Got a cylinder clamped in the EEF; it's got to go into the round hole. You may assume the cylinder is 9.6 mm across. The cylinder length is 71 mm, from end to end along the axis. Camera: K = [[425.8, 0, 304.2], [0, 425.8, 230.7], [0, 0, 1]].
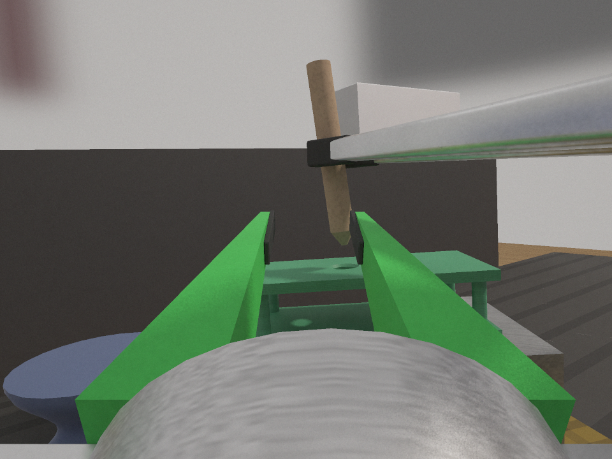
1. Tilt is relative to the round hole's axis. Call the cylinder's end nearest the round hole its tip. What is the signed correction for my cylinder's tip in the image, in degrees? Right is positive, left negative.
-5°
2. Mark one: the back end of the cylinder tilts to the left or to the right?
left
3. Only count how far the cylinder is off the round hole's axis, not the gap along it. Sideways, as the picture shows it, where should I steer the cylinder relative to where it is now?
Further left
